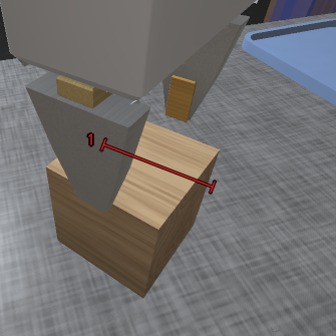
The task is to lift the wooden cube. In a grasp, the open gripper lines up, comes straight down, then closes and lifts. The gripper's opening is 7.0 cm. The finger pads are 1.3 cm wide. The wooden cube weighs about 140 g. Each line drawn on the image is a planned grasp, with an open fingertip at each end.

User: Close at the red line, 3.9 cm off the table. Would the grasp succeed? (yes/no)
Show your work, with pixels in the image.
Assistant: Open fingertips: (103, 144) and (212, 186)
Way in: clear.
The fingers overlap it by 2.3 cm from their tips.
Width at the pads: 6.2 cm
Once gripped, the pads press on it head-on.
Weight: about 140 g
Center of mass: (130, 199), 2.8 cm horizontally from the middle of where it's gripped
The pads can hold that.
Answer: yes
